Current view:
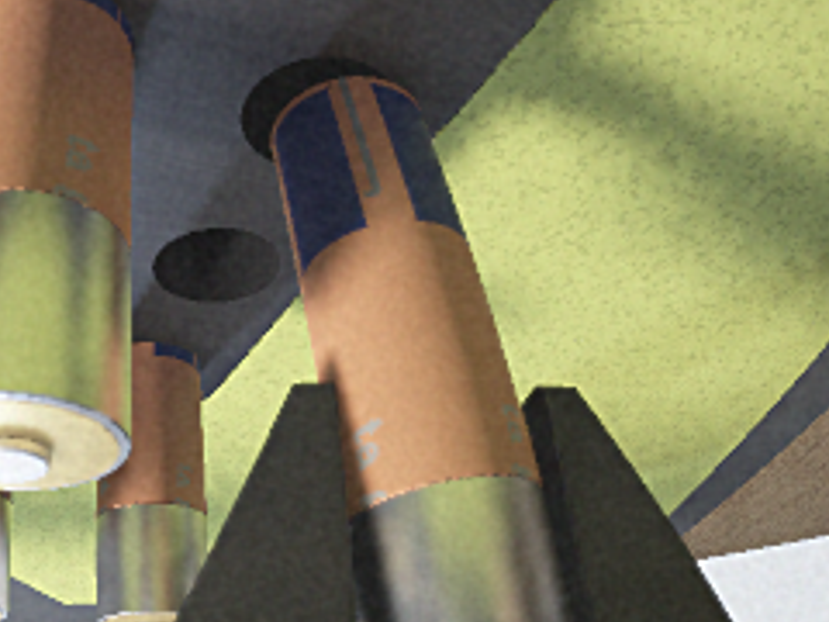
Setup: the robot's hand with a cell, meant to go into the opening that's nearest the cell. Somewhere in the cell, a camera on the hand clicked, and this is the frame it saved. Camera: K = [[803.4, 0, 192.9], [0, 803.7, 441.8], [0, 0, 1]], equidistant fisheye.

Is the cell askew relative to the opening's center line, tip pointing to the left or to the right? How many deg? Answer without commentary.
3° left

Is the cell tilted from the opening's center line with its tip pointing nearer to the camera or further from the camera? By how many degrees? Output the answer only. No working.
1° further

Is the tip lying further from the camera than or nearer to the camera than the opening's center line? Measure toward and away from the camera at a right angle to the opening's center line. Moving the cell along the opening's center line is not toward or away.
further

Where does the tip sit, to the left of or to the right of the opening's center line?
right

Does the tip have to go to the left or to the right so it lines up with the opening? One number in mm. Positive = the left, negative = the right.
+3
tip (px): x=346, y=133
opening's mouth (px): x=320, y=116
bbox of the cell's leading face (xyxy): [270, 74, 420, 185]
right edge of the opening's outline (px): x=399, y=103
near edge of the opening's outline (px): x=307, y=58
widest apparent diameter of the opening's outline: 159 px
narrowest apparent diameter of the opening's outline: 112 px
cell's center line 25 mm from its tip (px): x=394, y=303
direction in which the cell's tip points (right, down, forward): [-0.09, -0.90, 0.43]
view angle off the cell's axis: 45°

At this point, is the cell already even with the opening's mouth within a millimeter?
yes
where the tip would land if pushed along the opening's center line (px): x=346, y=129
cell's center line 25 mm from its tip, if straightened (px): x=382, y=308
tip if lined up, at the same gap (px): x=321, y=120
